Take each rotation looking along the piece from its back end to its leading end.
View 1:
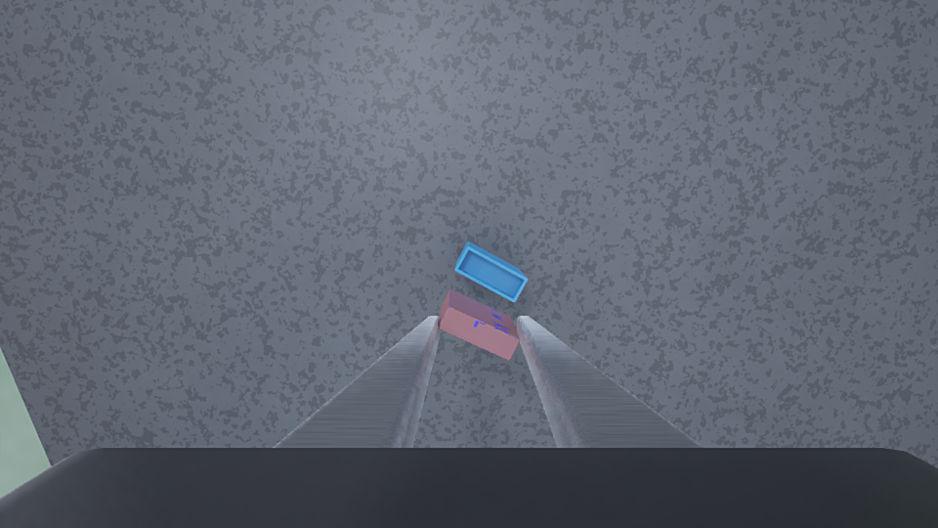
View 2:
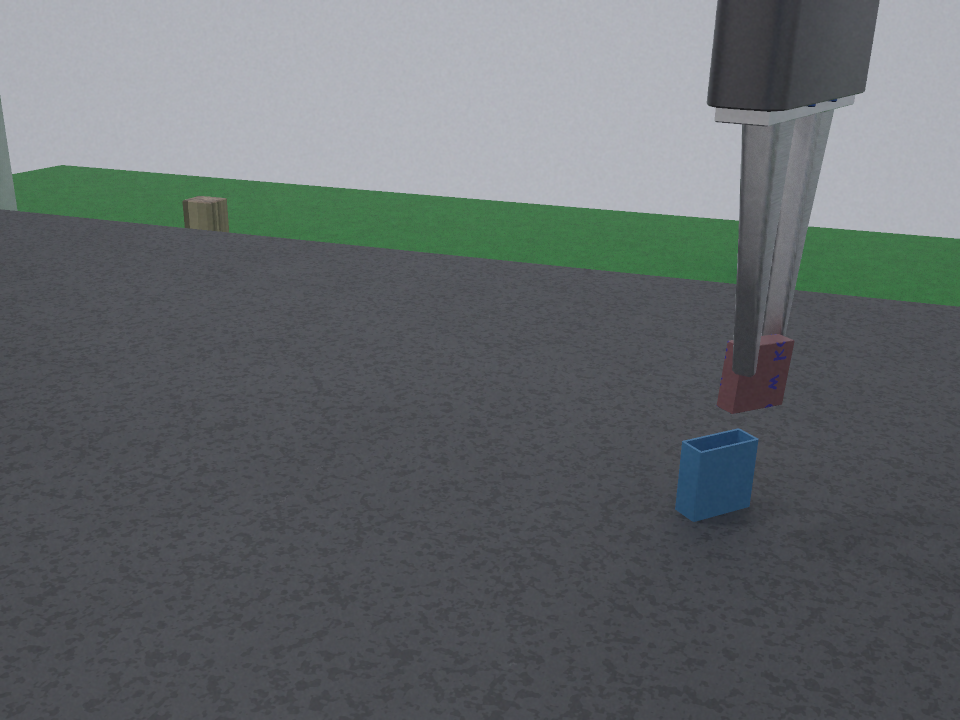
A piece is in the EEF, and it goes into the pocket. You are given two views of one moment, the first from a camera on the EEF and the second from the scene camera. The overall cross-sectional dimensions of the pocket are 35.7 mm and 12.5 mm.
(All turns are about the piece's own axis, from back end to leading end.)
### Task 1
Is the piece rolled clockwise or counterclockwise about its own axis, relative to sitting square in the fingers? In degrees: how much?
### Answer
clockwise, 26°
